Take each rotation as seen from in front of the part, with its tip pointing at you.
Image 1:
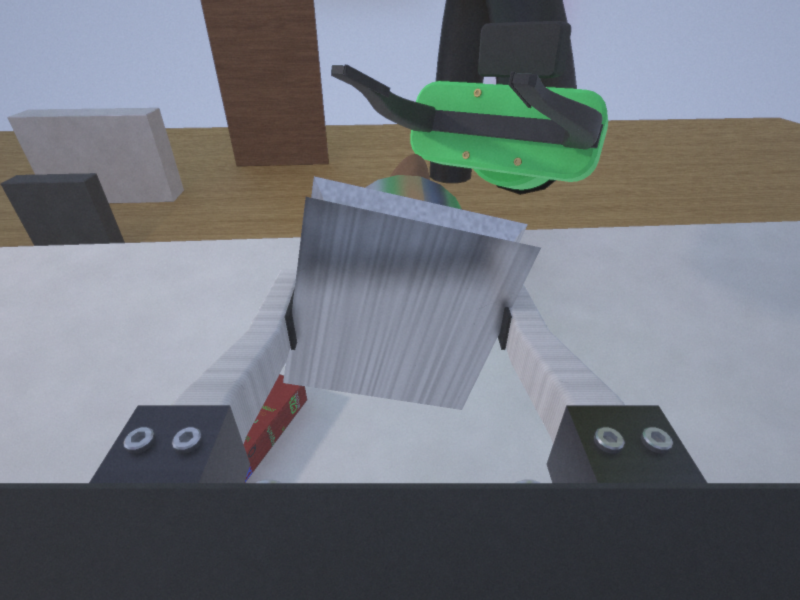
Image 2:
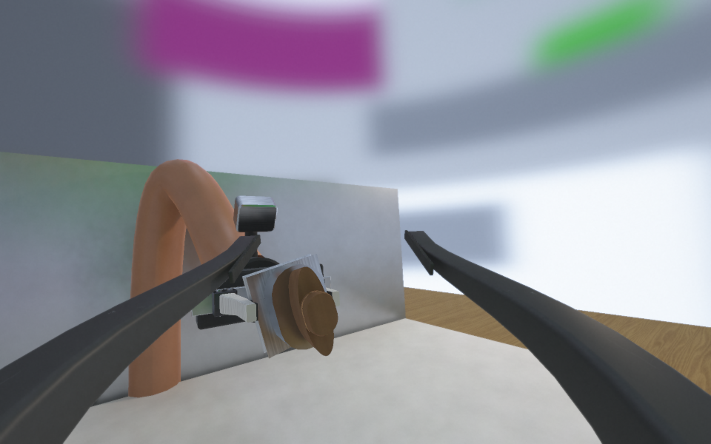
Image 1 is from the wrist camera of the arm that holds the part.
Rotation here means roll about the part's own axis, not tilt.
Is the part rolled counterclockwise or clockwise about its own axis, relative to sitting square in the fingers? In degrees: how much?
Counterclockwise, 14 degrees
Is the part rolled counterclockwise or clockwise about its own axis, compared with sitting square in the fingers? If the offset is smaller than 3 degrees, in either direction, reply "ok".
Counterclockwise
